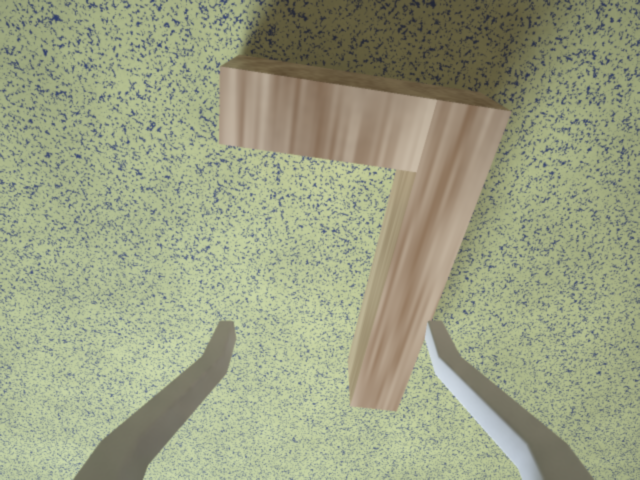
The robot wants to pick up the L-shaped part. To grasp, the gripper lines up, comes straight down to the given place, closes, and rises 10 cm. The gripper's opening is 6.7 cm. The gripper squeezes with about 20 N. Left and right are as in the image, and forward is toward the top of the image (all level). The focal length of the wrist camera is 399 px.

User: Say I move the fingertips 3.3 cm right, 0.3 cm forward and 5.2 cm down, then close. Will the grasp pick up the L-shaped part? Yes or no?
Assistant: Yes

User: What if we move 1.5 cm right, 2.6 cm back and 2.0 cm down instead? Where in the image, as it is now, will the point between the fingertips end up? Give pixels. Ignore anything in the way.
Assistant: [363, 342]

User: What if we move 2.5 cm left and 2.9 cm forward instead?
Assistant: [252, 261]

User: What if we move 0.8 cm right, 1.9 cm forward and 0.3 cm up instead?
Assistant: [355, 292]

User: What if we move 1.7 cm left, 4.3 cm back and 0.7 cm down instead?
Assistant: [289, 394]

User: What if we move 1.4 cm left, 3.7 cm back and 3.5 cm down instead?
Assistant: [298, 335]

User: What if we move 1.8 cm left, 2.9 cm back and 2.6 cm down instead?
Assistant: [289, 335]

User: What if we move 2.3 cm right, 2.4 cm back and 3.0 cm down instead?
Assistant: [381, 323]

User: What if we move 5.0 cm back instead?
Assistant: [328, 419]
